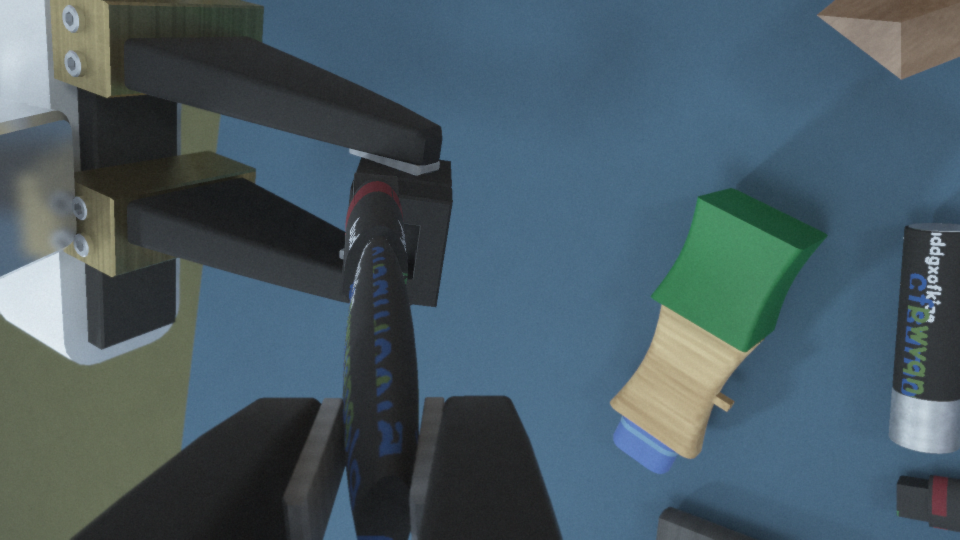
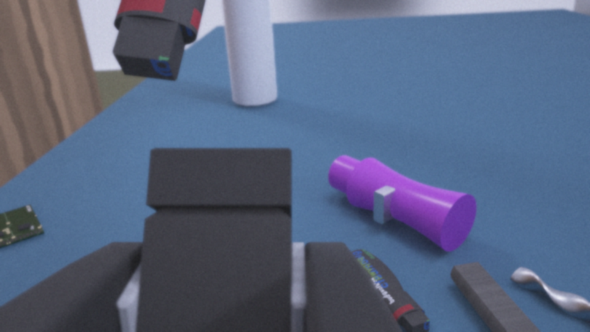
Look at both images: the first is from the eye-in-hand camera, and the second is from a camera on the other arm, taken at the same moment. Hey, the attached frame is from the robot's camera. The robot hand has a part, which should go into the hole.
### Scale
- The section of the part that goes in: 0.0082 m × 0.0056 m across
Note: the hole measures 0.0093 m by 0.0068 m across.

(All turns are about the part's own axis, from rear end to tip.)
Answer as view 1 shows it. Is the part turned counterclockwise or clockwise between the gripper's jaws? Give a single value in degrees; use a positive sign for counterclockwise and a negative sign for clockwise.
-10
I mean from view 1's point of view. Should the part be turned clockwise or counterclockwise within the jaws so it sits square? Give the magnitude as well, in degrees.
Counterclockwise, 10 degrees
